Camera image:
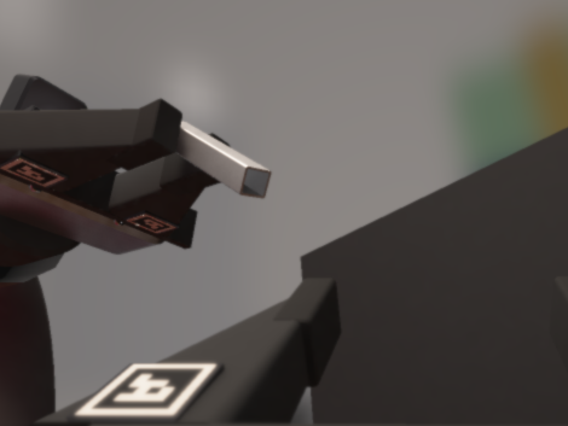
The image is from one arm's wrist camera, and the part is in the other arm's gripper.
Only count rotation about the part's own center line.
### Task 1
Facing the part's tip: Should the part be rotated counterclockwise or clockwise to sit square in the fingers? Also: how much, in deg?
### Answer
clockwise, 19 degrees
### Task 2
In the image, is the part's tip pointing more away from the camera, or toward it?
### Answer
toward
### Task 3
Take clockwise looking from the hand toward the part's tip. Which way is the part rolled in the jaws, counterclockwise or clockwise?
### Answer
clockwise
